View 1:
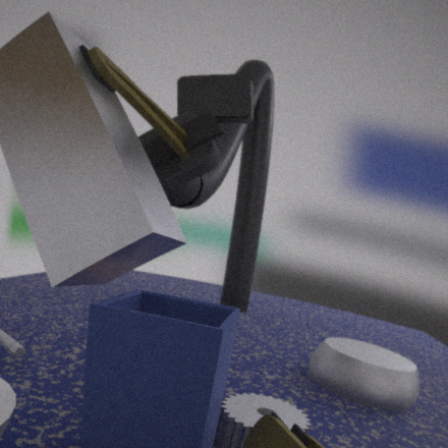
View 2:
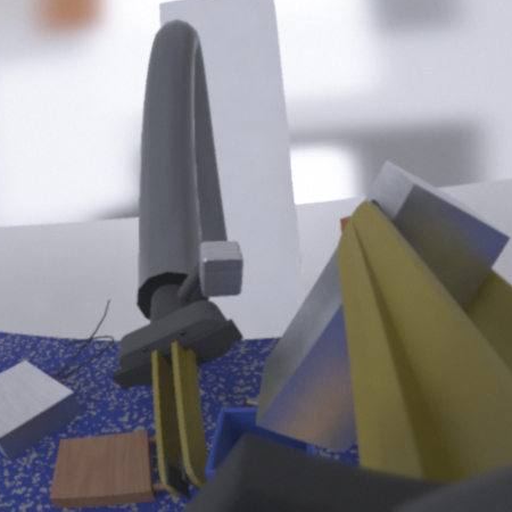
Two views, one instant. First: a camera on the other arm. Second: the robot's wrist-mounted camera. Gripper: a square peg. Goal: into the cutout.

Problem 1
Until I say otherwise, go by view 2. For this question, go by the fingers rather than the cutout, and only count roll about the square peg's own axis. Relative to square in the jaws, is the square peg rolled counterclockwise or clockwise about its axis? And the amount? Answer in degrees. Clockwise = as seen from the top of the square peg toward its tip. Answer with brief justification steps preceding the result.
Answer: Across its tip, its midline runs from (259, 392) to (340, 420)
Square in the fingers, that would run from (259, 392) to (340, 420)
So it's rolled about 0°
Answer: 0°

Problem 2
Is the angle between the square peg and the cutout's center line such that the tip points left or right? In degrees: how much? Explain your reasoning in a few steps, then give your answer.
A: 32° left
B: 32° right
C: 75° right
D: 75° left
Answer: Tip at (301, 407)
50 mm back along its center line: (360, 328)
If it were straight, that would be at (289, 314)
The difference has a component of 66.7 px right
At about 2.51 px/mm, that's 66.7 / 2.51 = 26.6 mm
Its top leans asin(26.6 / 50) = 32° that way, so its tip points left
Answer: A

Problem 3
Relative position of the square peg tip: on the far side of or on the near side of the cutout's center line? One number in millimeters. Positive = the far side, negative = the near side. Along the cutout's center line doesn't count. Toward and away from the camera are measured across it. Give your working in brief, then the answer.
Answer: View 2: tip at (301, 407), cutout at (261, 437)
View 1: tip at (124, 262), cutout at (173, 305)
Let g be the gap along the axis, d the offset away from view 2's camera, and s the offset to the right in view 2
s ≈ 20.0 mm
In view 2 it looks 10.3 mm out along the axis: 0.71 g + 0.7 d - 0.05 s = 10.3
In view 1 it looks 13.7 mm out along the axis: 0.98 g - 0.18 d + 0.02 s = 13.7
Solving: g = 13.9 mm, d = 2.0 mm
Answer: +2.0

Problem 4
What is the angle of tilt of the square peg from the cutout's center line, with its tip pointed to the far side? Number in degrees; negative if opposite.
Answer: +10
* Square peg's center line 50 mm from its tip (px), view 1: (78, 154)
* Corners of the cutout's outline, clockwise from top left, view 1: (99, 303), (141, 291), (233, 308), (217, 326)
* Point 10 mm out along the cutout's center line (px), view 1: (176, 279)
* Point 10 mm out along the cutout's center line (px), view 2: (258, 422)
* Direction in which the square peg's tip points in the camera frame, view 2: [-0.46, 0.87, 0.18]
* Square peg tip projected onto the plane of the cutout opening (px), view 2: (304, 428)
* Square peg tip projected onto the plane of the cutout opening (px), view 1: (120, 298)

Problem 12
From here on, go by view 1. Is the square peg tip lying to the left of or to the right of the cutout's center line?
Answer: Left

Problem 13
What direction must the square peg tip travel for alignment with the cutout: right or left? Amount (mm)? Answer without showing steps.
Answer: Right, 20.0 mm
